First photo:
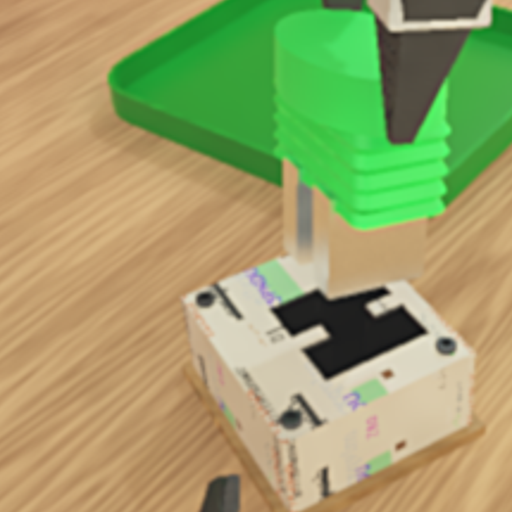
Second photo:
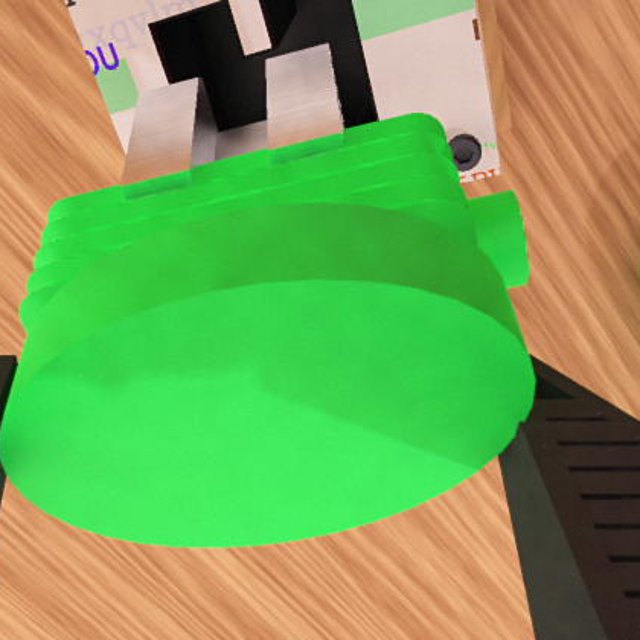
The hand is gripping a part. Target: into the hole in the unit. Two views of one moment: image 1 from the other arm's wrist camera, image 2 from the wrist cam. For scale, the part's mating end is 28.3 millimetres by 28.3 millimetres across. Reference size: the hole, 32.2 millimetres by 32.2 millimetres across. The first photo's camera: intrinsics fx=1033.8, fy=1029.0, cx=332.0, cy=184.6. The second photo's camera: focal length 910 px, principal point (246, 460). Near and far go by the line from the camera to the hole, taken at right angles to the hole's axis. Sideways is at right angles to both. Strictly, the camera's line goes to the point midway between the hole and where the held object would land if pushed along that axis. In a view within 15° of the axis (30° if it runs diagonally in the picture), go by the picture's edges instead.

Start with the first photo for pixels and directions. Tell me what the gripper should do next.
Swing the part's tail end 4.1° left and 10.6° closer to the camera, pivoting on its tip. Twist it 3.9° counterclockwise, as seen from its tail end. Move the part 0.0020 m left. Then guide it straight in.

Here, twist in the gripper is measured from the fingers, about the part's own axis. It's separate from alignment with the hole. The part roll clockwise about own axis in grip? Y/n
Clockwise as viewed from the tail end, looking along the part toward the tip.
No

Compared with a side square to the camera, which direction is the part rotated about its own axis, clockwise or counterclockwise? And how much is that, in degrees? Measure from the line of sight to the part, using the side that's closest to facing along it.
27.8° counterclockwise
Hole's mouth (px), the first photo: (347, 320)
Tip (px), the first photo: (351, 263)
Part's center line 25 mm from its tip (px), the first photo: (354, 181)
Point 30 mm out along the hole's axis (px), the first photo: (343, 239)
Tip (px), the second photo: (256, 153)
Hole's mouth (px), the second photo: (271, 97)
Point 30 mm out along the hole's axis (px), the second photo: (240, 163)
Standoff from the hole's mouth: 0.0202 m
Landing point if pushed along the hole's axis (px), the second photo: (275, 110)
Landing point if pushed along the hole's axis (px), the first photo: (354, 317)
